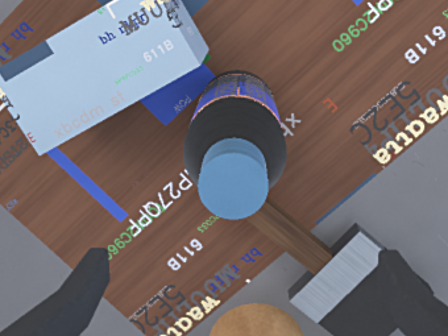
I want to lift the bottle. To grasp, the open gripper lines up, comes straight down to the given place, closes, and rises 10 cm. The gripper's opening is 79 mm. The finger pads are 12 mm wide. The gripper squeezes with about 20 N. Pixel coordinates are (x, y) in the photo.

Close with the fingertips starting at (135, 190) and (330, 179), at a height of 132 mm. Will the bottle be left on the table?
No
